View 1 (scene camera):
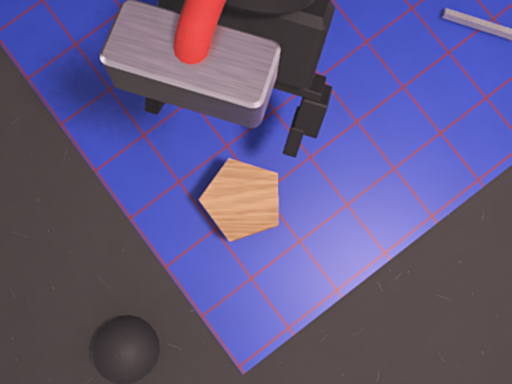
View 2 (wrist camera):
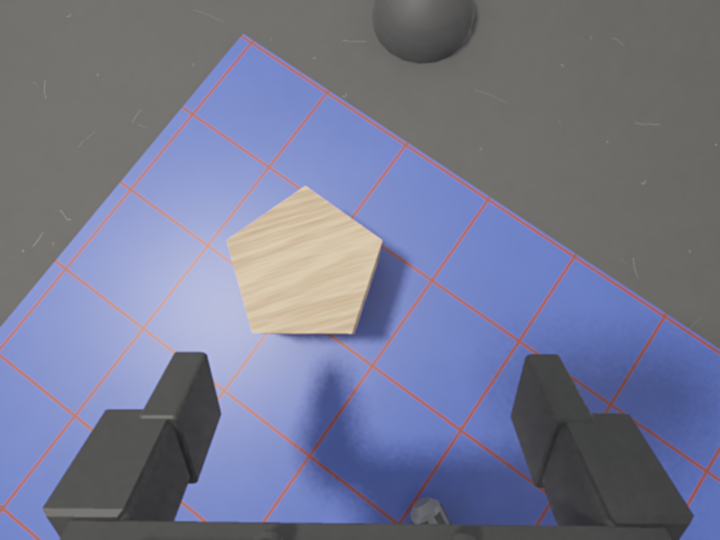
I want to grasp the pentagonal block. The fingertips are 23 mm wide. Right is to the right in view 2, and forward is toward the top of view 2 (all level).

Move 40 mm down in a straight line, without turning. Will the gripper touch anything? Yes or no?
No
